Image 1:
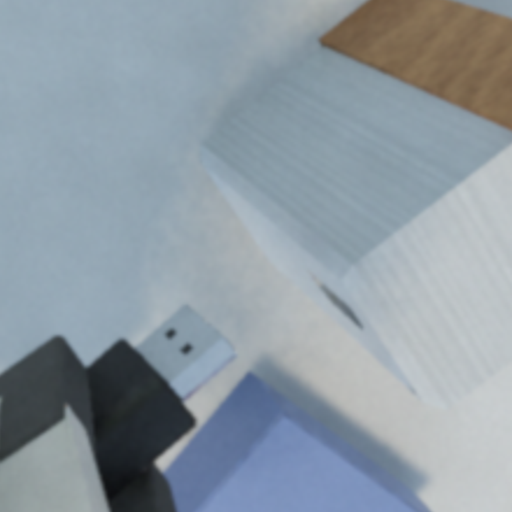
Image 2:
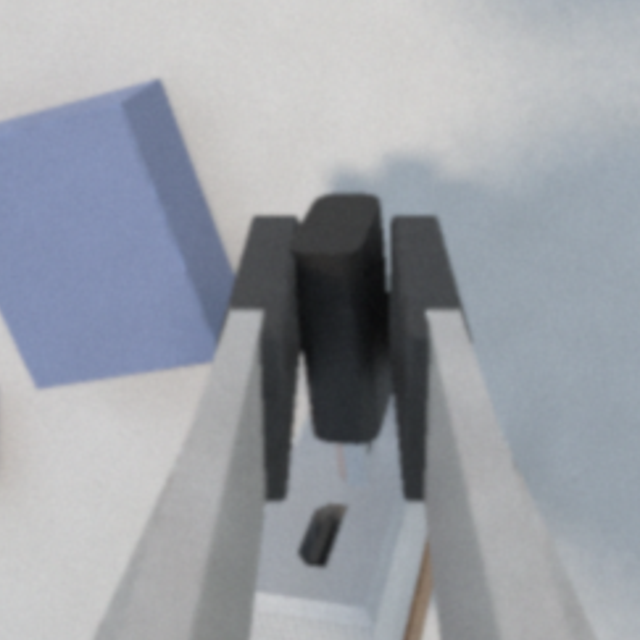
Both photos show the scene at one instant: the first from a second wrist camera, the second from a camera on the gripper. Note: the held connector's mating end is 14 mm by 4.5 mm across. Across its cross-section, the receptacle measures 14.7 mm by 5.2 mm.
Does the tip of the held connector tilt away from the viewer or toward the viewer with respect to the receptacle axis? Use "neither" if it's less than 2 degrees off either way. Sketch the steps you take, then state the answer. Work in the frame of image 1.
If it were straight, the held connector would be seen about 89° from end-on
It's seen about 86° from end-on
Its rear end leans 89 - 86 = 3° toward the viewer, so its tip points away from the viewer
Answer: Away
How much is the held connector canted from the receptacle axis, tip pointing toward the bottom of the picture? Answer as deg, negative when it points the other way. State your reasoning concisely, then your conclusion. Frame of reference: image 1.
Tip at (214, 331)
10 mm back along its center line: (154, 383)
If it were straight, that would be at (151, 379)
The difference has a component of 4.8 px toward the bottom of the picture
At about 7.89 px/mm, that's 4.8 / 7.89 = 0.6 mm
Its rear end leans asin(0.6 / 10) = 3° that way, so its tip points toward the top of the picture
Answer: -3
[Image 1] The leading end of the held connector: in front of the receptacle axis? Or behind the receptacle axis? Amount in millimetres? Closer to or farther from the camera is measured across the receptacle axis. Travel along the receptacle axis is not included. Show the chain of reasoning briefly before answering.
Image 1: tip at (214, 331), receptacle at (337, 302)
Image 2: tip at (360, 455), receptacle at (321, 533)
Let g be the gap along the axis, d the offset away from image 1's camera, and s the offset downward in image 1
s ≈ -6.5 mm
In image 1 it looks 14.2 mm out along the axis: 0.99 g + 0.11 d = 14.2
In image 2 it looks 10.8 mm out along the axis: 0.76 g + 0.64 d - 0.13 s = 10.8
Solving: g = 14.5 mm, d = -1.7 mm
Answer: 1.7 mm in front
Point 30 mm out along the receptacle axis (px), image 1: (147, 446)
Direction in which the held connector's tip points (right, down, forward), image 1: [0.75, -0.65, -0.06]
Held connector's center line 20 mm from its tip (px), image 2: (349, 344)
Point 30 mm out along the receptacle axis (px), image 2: (310, 369)
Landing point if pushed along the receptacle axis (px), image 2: (364, 530)
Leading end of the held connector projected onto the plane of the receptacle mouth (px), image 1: (306, 260)
